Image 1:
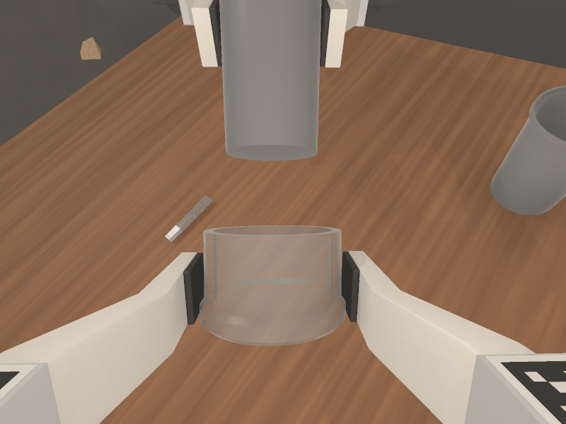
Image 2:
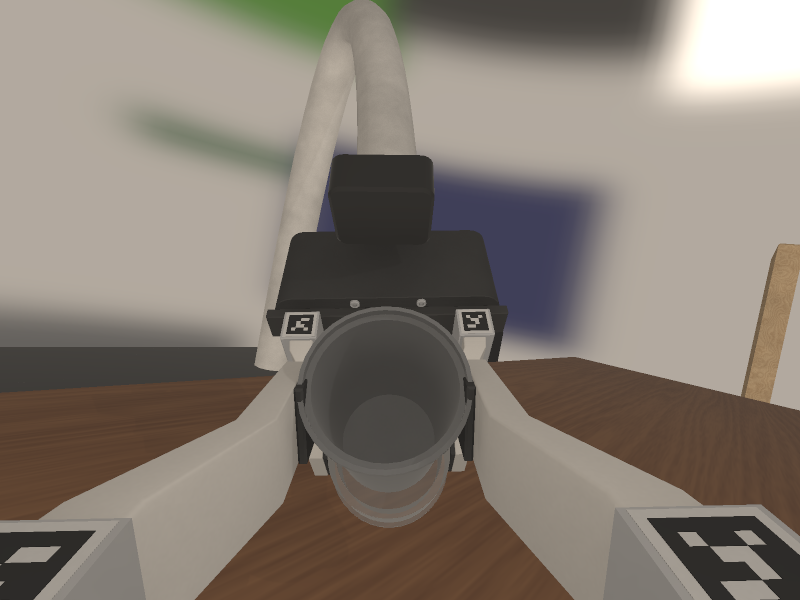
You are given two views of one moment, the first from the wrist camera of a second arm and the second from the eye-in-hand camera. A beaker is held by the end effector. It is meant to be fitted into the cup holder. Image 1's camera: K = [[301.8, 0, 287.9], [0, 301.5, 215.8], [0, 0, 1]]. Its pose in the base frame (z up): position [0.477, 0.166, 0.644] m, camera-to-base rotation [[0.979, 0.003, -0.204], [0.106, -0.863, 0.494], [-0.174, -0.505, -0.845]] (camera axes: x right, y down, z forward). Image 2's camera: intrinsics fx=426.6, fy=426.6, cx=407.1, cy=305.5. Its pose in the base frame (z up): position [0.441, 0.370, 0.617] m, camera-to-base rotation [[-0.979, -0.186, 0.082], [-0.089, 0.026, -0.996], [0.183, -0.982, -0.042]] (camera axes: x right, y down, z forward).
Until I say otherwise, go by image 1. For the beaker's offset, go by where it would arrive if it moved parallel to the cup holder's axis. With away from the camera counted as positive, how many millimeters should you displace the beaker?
-2 mm
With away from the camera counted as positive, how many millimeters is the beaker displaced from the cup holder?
2 mm
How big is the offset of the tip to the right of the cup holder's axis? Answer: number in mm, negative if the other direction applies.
0
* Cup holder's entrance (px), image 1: (273, 229)
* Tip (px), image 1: (271, 154)
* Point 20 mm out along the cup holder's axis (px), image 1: (272, 170)
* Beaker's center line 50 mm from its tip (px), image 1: (270, 6)
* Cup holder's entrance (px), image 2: (389, 450)
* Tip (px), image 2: (388, 439)
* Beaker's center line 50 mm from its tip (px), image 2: (385, 387)
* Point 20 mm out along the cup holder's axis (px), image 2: (388, 438)
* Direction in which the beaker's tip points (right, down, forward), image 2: [-0.02, 0.50, 0.87]
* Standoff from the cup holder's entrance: 26 mm
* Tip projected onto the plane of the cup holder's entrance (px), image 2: (390, 455)
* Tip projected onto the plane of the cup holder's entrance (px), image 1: (272, 229)
